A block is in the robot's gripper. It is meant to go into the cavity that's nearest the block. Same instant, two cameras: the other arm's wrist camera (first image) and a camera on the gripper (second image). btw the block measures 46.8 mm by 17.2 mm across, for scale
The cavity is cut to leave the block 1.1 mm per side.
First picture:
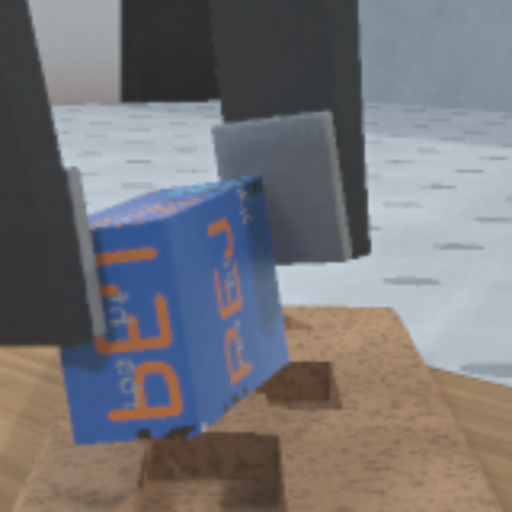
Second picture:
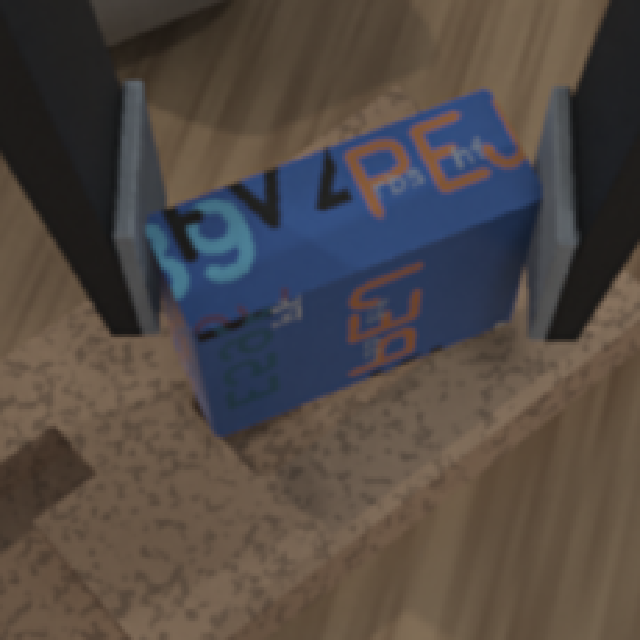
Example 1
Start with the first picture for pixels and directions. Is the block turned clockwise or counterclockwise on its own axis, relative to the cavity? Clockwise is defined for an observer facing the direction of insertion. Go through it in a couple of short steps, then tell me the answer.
Across its bottom, its midline runs from [130, 404] to [248, 394]
Matched to the cavity, that would run from [127, 408] to [251, 391]
So it's rolled about 16° clockwise
So: clockwise

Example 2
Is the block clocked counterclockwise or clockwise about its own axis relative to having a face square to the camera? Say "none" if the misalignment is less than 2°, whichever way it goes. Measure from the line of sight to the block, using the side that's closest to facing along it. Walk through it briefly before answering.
Across its bottom, its midline runs from [130, 404] to [248, 394]
Square to the camera, that would run from [127, 409] to [251, 390]
So it's rolled about 19° clockwise
So: clockwise

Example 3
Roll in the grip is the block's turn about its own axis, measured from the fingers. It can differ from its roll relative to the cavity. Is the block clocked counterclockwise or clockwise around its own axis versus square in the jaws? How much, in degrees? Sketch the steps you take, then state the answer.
Across its bottom, its midline runs from [130, 404] to [248, 394]
Square in the fingers, that would run from [144, 398] to [236, 401]
So it's rolled about 25° counterclockwise
So: counterclockwise, 25°

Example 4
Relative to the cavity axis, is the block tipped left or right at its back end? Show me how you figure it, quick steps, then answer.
Bottom at [189, 399]
20 mm back along its center line: [166, 258]
If it were straight, that would be at [191, 256]
The difference has a component of 24.3 px left
At about 7.35 px/mm, that's 24.3 / 7.35 = 3.3 mm
Its back end leans asin(3.3 / 20) = 9° that way, so its bottom points right
So: left

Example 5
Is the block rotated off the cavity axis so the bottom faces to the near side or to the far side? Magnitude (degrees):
near side, 1°

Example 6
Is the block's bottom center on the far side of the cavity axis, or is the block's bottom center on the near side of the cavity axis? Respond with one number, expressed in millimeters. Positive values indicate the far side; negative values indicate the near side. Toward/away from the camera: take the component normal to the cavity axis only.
2.7

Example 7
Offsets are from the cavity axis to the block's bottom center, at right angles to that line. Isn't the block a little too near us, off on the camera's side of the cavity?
No
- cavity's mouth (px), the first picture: [211, 471]
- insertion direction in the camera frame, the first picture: [0.01, 0.99, 0.17]
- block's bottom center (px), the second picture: [343, 329]
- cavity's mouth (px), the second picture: [348, 347]
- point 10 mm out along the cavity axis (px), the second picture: [342, 303]
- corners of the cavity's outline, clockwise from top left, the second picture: [184, 400], [427, 224], [510, 295], [261, 481]
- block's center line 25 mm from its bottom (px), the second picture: [344, 221]
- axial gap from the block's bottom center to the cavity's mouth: 9.5 mm
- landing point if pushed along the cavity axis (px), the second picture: [348, 370]
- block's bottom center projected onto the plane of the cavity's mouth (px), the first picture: [188, 466]
